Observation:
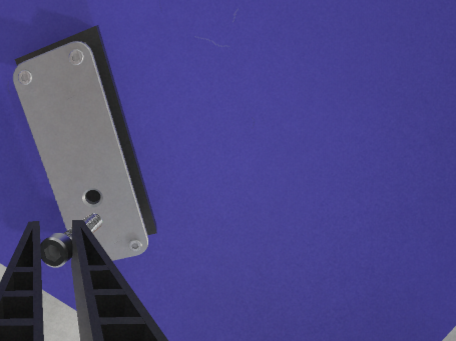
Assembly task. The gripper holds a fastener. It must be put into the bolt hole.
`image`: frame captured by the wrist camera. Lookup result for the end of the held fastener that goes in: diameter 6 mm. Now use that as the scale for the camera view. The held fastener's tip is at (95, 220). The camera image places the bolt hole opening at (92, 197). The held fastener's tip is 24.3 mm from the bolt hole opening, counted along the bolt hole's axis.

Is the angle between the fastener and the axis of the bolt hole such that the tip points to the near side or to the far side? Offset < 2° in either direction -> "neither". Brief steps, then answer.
Tip at (95, 220)
30 mm back along its center line: (63, 244)
If it were straight, that would be at (86, 259)
The difference has a component of 7.0 px to the near side
At about 2.88 px/mm, that's 7.0 / 2.88 = 2.4 mm
Its rear end leans asin(2.4 / 30) = 5° that way, so its tip points to the far side
Answer: Far side
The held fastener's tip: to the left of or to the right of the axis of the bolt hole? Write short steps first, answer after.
Tip at (95, 220), bolt hole at (92, 197)
Gap along the axis ≈ 24.3 mm
Pushed straight in, it lands at (100, 197)
Its miss has a component of 7.3 px right
Scale that way ≈ 2.48 px/mm
Offset = 7.3 / 2.48 = 2.9 mm
Answer: Right
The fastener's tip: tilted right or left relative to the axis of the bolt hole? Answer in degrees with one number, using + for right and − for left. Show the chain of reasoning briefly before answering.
Tip at (95, 220)
30 mm back along its center line: (63, 244)
If it were straight, that would be at (86, 259)
The difference has a component of 25.9 px left
At about 3.31 px/mm, that's 25.9 / 3.31 = 7.8 mm
Its rear end leans asin(7.8 / 30) = 15° that way, so its tip points right
Answer: +15
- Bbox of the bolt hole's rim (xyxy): [84, 190, 100, 205]
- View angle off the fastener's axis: 24°
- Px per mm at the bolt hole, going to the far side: 2.3
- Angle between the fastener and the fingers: 29°
